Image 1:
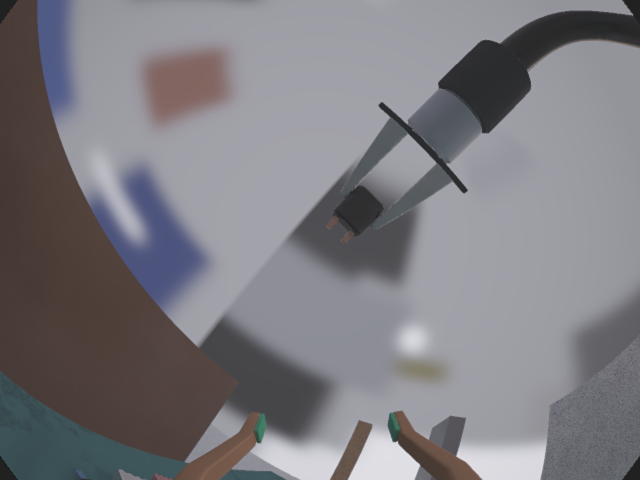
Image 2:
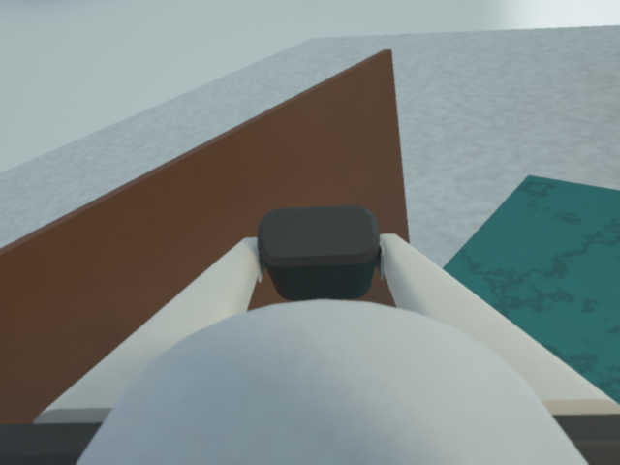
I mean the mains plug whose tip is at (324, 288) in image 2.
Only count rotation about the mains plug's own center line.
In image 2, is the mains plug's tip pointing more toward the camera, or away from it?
Away
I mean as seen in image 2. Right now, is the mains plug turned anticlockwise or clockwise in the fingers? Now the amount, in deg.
0 deg
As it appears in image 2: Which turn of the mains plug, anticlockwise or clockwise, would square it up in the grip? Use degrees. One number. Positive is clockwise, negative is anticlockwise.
0
